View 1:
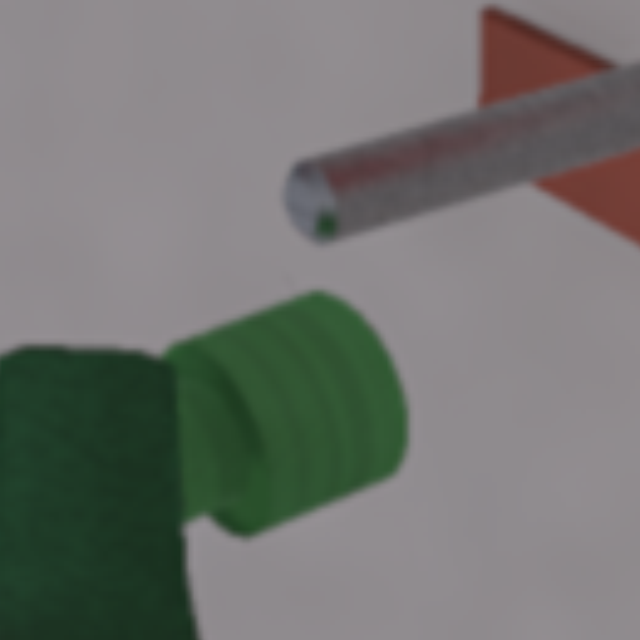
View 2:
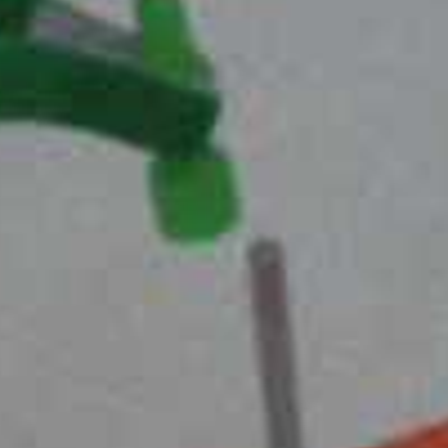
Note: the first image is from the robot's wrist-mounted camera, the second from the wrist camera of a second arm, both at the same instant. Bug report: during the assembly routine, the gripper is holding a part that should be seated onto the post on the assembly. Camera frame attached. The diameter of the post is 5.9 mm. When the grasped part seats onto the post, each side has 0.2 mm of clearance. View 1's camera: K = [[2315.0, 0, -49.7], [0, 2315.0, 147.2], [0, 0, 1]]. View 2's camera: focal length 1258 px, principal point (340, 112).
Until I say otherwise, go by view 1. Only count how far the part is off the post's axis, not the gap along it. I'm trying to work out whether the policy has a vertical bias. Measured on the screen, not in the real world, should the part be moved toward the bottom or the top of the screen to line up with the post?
Top
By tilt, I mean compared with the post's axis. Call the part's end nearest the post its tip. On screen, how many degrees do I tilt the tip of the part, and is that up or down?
3.0°, down
